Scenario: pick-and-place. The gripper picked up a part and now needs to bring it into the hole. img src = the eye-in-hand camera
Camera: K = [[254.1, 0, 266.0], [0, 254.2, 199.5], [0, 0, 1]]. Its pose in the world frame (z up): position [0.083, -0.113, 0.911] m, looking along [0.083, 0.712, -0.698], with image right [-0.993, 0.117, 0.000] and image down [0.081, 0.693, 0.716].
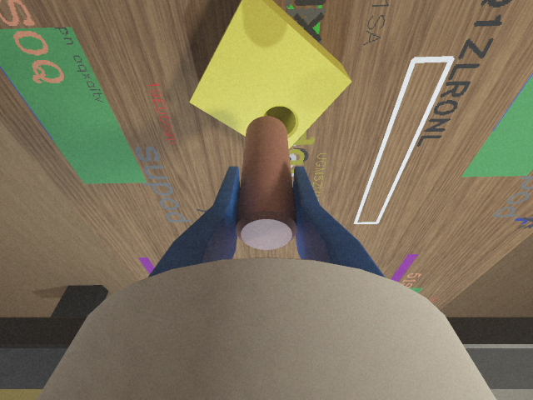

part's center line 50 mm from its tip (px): (266, 198)

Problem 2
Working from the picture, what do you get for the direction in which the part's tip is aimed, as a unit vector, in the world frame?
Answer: [0.00, 0.00, -1.00]

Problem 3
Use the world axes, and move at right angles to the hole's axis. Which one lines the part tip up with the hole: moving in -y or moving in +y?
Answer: +y

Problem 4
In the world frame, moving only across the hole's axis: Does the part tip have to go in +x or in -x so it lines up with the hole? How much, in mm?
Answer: -x, 6.9 mm

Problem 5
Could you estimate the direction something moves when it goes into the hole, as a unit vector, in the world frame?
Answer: [0.00, 0.00, -1.00]

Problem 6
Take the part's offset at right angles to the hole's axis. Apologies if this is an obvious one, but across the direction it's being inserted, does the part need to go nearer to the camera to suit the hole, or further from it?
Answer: further

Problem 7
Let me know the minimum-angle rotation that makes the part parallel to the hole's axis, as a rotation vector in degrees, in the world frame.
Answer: [0, 0, 0]
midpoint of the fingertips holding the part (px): (266, 188)
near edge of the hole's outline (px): (278, 107)
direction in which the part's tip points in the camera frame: [0.00, -0.72, 0.70]
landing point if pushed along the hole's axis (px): (266, 105)
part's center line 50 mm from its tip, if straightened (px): (266, 198)
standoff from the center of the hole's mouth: 32.8 mm
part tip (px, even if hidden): (266, 133)
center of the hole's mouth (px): (279, 123)
